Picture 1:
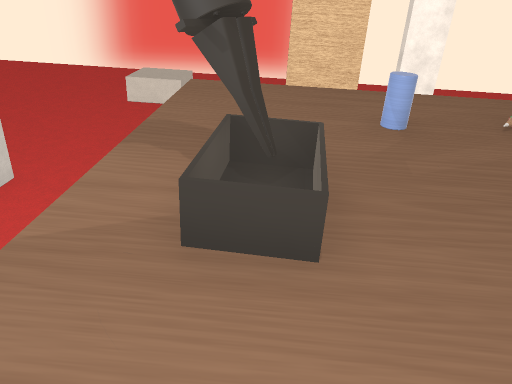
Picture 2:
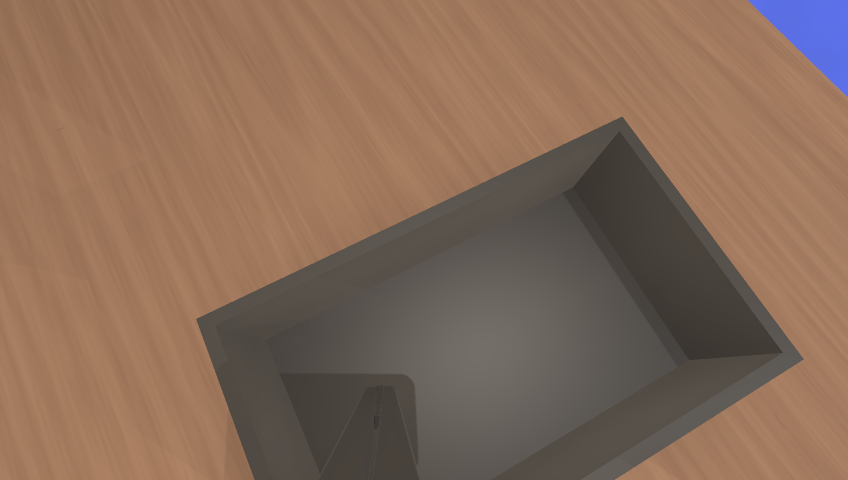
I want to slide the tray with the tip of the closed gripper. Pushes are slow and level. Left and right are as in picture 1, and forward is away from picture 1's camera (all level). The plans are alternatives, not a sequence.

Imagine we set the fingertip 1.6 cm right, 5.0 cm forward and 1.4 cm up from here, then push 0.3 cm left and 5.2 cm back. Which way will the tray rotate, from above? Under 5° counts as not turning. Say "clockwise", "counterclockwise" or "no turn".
clockwise

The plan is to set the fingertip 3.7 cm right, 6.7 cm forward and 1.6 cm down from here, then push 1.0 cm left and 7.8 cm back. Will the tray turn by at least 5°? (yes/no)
yes

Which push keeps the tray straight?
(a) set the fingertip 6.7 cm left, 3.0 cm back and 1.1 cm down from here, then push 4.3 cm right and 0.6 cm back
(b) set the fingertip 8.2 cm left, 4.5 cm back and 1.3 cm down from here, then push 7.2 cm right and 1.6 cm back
(a)

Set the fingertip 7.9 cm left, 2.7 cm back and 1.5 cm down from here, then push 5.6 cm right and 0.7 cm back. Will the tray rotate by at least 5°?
No.

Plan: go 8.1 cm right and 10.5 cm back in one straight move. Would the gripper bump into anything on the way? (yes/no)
yes

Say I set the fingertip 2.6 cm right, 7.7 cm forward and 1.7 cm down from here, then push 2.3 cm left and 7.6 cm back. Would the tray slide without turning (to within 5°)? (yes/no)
yes
